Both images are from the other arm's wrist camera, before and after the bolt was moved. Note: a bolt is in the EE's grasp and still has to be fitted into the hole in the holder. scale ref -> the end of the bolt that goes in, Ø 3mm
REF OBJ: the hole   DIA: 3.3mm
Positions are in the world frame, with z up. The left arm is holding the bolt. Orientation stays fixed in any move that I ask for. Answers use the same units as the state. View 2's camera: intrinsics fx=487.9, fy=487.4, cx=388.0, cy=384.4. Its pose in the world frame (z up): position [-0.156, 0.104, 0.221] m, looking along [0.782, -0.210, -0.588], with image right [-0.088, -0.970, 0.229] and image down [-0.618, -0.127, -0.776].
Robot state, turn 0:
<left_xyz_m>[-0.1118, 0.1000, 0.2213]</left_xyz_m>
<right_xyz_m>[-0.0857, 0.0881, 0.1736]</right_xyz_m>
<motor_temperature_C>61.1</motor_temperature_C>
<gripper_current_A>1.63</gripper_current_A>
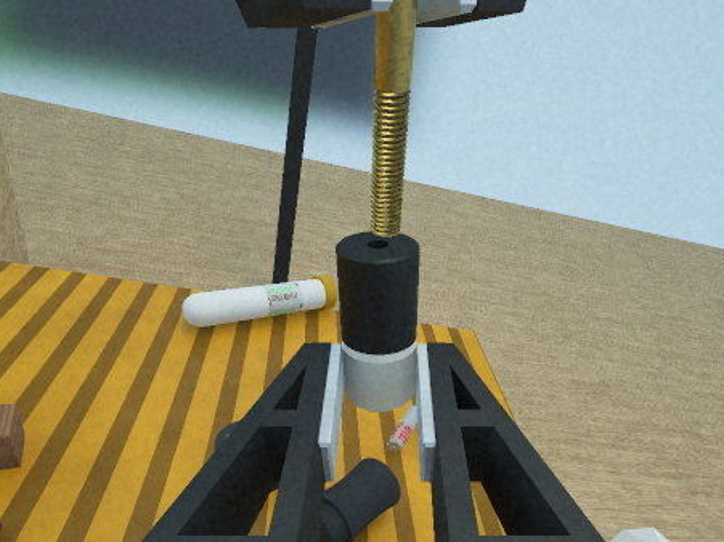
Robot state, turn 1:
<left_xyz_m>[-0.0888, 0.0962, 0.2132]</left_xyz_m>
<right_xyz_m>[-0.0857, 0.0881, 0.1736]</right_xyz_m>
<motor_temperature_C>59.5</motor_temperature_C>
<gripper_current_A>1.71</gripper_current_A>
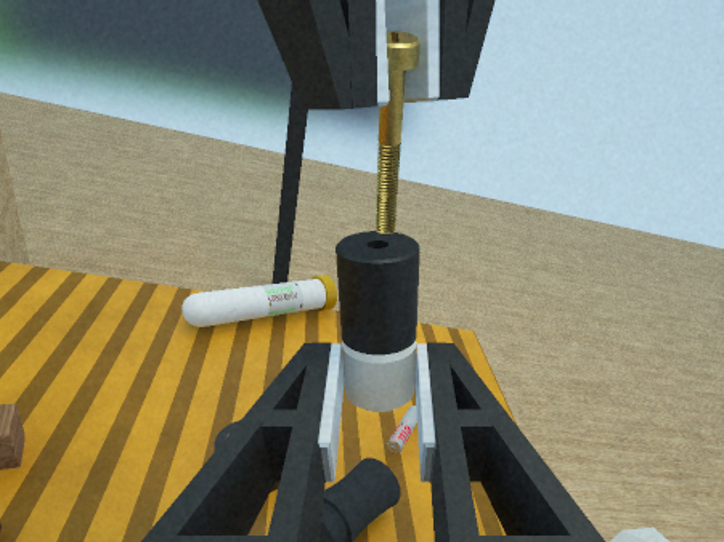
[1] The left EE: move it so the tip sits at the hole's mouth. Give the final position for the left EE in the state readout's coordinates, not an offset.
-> [-0.0874, 0.0966, 0.2103]
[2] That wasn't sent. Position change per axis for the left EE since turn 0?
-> [0.0230, -0.0038, -0.0081]
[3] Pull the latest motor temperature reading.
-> 59.5 C
